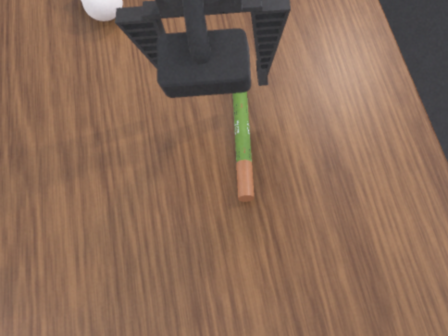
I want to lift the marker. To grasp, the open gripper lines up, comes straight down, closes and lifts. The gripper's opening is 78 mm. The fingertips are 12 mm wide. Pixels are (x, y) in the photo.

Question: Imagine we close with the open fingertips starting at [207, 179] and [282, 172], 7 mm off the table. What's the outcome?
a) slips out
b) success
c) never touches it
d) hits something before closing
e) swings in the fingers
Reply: b
